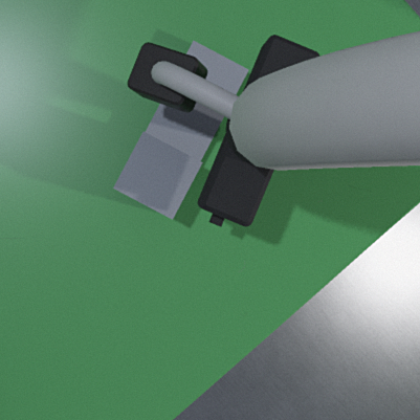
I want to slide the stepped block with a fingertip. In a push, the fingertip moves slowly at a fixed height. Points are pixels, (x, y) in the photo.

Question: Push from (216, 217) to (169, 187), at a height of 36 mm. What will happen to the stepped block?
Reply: It slides, and turns clockwise by about 10° (seen from above).
